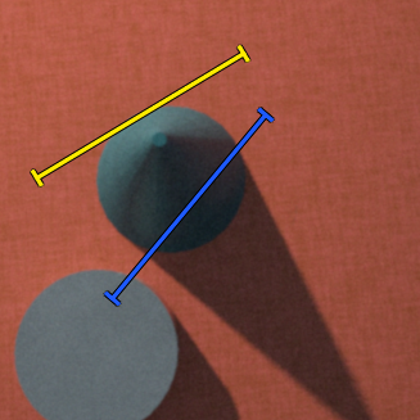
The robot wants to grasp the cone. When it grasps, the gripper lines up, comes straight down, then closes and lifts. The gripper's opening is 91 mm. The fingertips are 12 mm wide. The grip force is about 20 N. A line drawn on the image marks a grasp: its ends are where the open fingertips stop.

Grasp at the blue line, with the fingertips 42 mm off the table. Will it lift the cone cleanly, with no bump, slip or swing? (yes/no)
no
